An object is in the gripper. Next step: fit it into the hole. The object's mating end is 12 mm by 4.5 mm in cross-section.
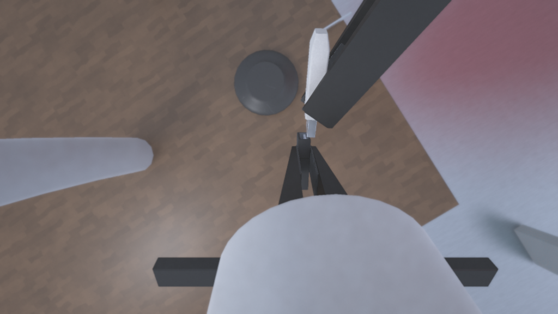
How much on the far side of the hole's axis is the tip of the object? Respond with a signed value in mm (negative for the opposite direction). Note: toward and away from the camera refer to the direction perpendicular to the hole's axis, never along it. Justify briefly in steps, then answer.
Tip at [310, 131], hole at [303, 135]
Gap along the axis ≈ 10.4 mm
Pushed straight in, it lands at [309, 148]
Its miss has a component of 12.1 px closer to the camera
Scale that way ≈ 0.57 px/mm
Offset = 12.1 / 0.57 = 21.2 mm
So: -21.2

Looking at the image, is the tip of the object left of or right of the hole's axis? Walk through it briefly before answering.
Tip at [310, 131], hole at [303, 135]
Gap along the axis ≈ 10.4 mm
Pushed straight in, it lands at [309, 148]
Its miss has a component of 6.4 px right
Scale that way ≈ 1.58 px/mm
Offset = 6.4 / 1.58 = 4.1 mm
So: right

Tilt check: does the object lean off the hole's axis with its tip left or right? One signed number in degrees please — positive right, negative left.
-2

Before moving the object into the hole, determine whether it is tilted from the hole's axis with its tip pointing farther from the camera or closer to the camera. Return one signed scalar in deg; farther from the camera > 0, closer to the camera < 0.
15
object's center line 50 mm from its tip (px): [320, 40]
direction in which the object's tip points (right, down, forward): [-0.01, 0.77, 0.64]
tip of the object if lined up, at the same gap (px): [304, 120]
